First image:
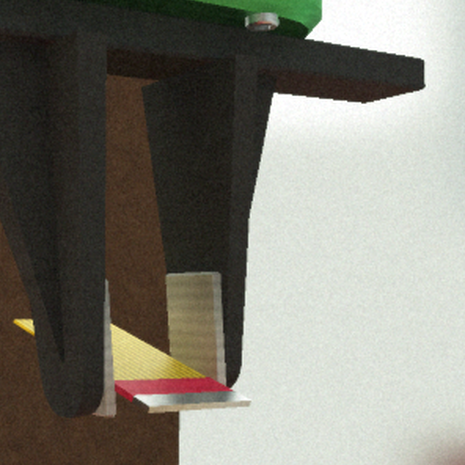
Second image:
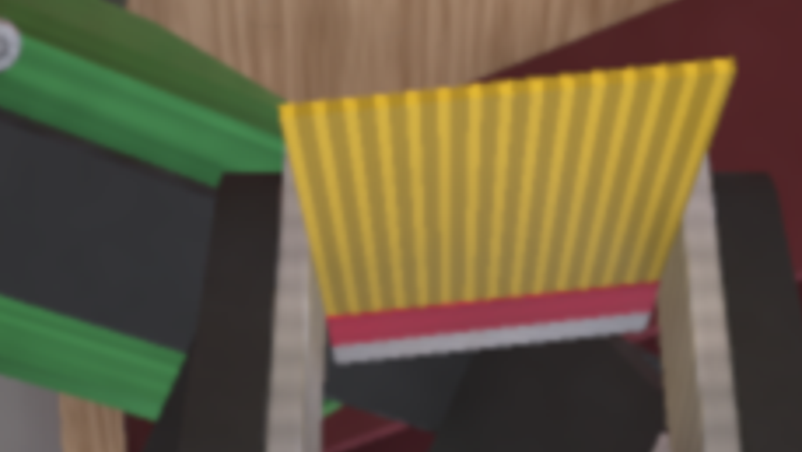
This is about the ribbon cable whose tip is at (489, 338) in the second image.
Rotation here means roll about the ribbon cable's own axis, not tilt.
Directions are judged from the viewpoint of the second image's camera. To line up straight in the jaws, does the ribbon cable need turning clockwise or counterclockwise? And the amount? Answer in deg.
6.2 deg clockwise
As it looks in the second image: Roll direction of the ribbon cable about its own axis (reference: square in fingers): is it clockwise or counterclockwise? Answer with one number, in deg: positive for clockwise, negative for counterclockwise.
-6.2
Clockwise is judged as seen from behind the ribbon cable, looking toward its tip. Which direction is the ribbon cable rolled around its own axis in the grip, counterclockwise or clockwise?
Counterclockwise
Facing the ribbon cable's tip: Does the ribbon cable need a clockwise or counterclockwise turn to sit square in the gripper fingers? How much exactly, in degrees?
6.2 deg counterclockwise
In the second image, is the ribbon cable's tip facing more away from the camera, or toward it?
Away
